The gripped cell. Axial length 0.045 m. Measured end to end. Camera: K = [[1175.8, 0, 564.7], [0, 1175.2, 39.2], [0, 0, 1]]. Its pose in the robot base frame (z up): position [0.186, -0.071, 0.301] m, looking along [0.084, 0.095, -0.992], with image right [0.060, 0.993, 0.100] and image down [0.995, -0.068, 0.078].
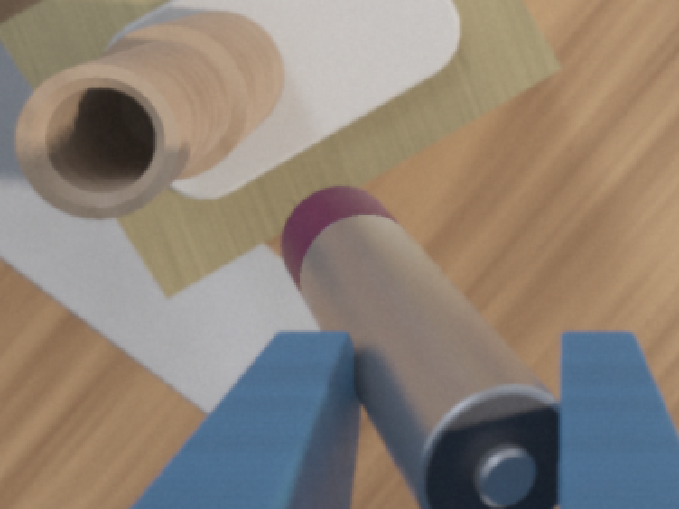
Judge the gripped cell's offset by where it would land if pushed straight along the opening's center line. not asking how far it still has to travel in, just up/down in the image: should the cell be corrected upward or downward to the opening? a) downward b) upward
b

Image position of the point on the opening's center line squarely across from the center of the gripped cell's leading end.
(54, 166)

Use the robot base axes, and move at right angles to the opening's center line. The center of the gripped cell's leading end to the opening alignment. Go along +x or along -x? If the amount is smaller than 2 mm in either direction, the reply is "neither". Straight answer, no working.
-x

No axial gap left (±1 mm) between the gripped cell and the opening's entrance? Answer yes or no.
no

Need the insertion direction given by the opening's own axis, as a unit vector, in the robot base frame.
[0.00, 0.00, -1.00]

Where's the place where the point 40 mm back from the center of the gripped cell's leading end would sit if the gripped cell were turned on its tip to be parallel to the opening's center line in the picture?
(274, 401)

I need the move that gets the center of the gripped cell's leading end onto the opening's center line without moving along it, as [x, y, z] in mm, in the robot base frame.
[-8.8, -24.7, 0.0]

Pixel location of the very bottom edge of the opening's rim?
(99, 195)

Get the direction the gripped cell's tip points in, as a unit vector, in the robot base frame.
[-0.11, -0.30, -0.95]

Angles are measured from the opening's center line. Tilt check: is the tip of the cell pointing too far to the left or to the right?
left

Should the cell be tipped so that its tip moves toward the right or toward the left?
Its tip should move toward the right.

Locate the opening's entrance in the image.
(97, 142)

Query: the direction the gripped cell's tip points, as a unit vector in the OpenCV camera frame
[-0.40, -0.16, 0.90]

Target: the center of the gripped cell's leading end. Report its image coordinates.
(336, 238)

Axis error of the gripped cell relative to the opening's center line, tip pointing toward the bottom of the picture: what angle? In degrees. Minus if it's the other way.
-5

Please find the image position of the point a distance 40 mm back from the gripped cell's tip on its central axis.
(479, 439)

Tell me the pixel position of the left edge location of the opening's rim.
(41, 143)

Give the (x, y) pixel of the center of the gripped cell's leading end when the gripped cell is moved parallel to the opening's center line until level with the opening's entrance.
(347, 207)
